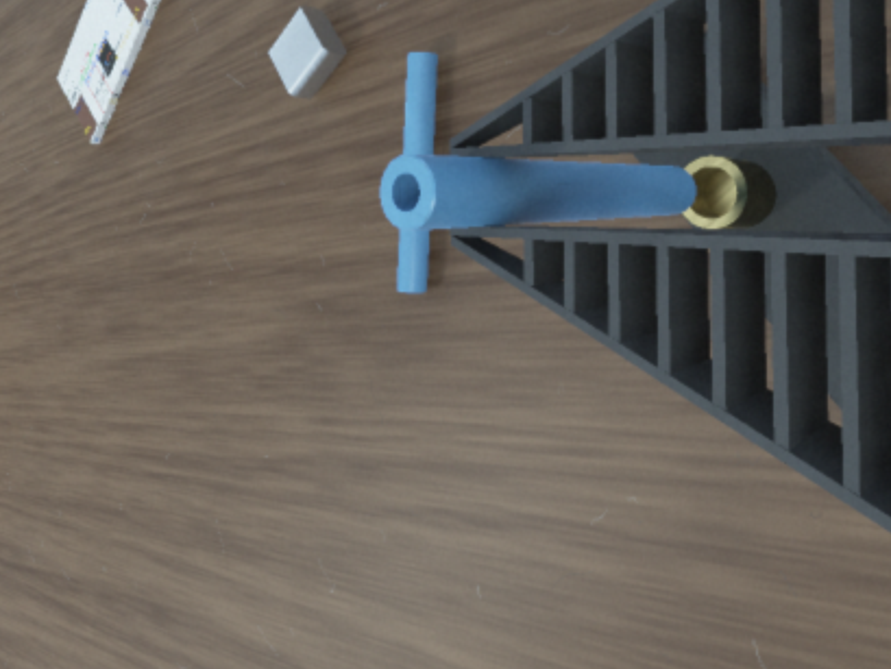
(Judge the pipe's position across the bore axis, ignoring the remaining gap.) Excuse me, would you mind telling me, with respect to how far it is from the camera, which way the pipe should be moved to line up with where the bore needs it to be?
Nearer the camera

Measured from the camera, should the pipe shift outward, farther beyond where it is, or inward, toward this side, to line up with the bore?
Inward

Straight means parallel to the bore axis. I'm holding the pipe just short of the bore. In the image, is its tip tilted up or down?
Up

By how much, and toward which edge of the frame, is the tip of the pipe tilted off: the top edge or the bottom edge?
2° toward the top edge

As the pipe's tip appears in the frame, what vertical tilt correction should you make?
Tip tilted down
